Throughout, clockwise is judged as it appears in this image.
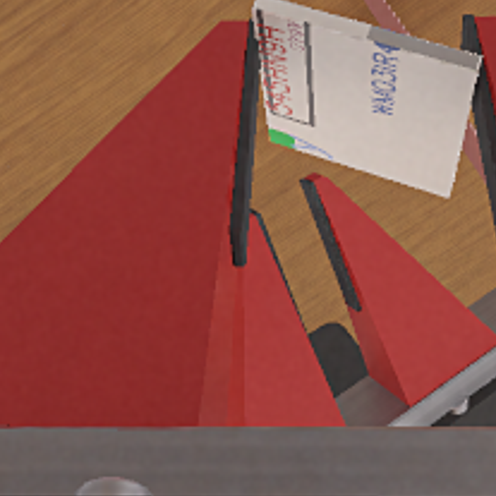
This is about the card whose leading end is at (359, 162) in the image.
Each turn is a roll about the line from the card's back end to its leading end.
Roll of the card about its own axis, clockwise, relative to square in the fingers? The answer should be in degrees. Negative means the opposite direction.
20
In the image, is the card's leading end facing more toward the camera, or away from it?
away
